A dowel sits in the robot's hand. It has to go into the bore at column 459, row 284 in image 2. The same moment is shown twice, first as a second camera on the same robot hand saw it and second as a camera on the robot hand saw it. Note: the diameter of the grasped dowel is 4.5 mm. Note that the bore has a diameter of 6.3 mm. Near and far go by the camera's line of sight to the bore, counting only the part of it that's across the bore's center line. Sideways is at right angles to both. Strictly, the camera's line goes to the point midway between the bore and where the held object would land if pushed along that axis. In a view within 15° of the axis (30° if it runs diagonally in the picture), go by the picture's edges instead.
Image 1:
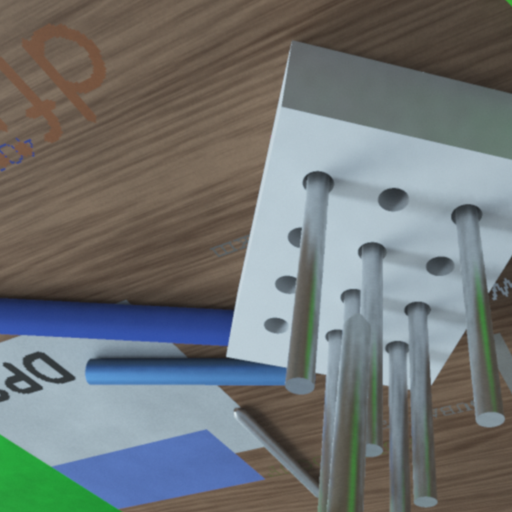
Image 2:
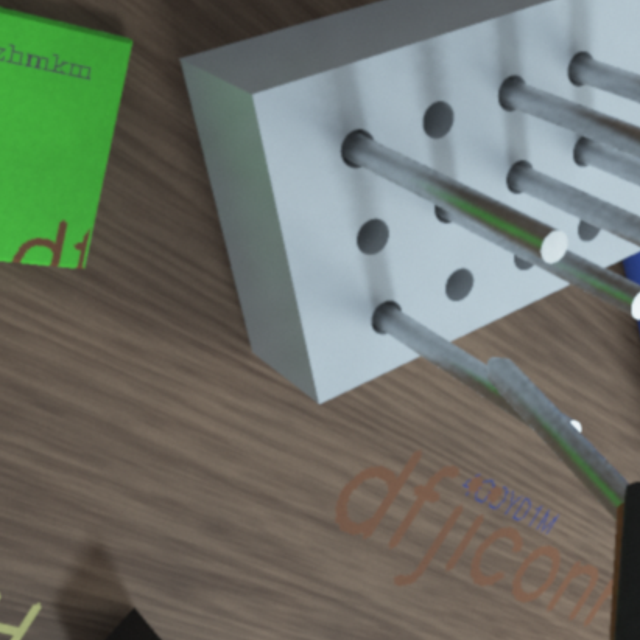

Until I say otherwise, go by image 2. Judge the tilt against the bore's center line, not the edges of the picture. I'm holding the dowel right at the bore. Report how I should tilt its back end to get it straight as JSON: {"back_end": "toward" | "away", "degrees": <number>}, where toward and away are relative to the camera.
{"back_end": "away", "degrees": 4.1}
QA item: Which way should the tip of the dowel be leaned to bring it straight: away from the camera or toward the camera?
The tip should be leaned 4.1° toward the camera.
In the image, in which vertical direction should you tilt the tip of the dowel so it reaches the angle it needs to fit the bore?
Down
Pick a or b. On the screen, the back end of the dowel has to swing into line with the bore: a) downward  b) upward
b
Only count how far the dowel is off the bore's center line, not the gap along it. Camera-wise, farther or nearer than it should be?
Nearer
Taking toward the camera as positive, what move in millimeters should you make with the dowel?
-18.5 mm
